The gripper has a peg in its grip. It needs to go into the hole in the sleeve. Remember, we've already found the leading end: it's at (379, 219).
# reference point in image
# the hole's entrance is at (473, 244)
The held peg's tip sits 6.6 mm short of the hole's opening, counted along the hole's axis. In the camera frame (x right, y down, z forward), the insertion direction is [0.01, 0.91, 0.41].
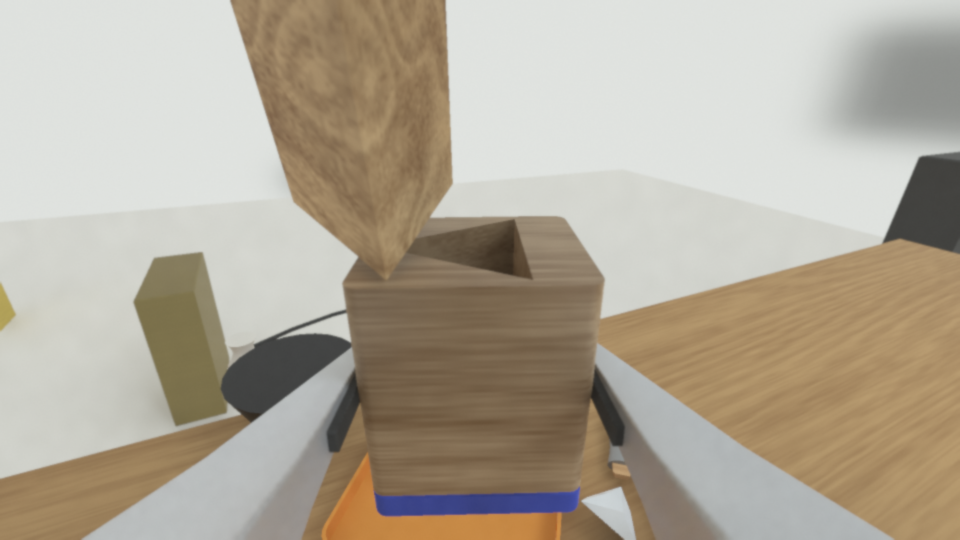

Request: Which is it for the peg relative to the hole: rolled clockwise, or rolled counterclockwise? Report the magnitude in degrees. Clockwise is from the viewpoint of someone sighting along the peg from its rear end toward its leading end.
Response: Clockwise, 17°
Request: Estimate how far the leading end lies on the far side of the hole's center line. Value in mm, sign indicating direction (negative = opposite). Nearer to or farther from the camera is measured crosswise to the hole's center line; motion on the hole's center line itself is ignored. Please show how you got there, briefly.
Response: Leading end at (379, 219), hole at (473, 244)
Gap along the axis ≈ 6.6 mm
Pushed straight in, it lands at (381, 243)
Its miss has a component of 5.8 px away from the camera
Scale that way ≈ 1.35 px/mm
Offset = 5.8 / 1.35 = 4.3 mm
=> +4.3
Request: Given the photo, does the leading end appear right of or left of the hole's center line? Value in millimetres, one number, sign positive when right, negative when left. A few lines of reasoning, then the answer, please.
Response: Leading end at (379, 219), hole at (473, 244)
Gap along the axis ≈ 6.6 mm
Pushed straight in, it lands at (381, 243)
Its miss has a component of 91.5 px left
Scale that way ≈ 3.89 px/mm
Offset = 91.5 / 3.89 = 23.5 mm
=> -23.5
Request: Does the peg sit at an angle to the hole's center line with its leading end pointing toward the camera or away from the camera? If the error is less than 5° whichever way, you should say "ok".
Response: Away
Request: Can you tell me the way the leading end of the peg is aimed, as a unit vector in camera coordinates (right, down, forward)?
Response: [-0.01, 0.76, 0.65]
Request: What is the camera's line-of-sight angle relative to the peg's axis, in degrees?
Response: 57°
